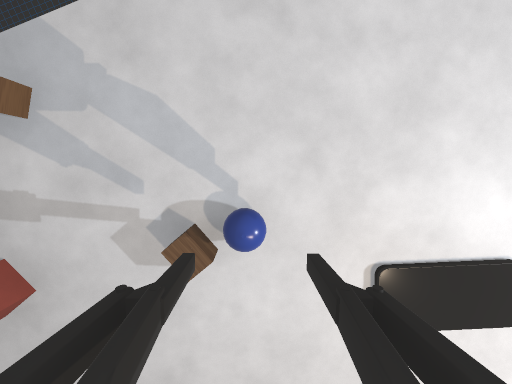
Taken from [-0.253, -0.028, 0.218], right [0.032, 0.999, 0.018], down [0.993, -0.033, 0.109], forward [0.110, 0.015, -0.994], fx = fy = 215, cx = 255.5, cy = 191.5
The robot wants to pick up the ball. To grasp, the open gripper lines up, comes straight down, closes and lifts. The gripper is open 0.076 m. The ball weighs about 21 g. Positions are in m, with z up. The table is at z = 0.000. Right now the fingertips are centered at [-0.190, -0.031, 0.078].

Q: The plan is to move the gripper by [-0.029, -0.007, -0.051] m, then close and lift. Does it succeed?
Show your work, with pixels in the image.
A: Open fingertips: [199, 206] and [284, 207]
Their height above the table: 0.027 m
Way in: clear.
The fingers overlap it by 0.005 m from their tips.
They meet a corner or a slope.
That's too steep for friction to hold.
Answer: No

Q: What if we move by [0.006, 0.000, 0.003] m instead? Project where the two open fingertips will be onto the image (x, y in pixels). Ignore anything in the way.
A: [194, 272] and [307, 272]
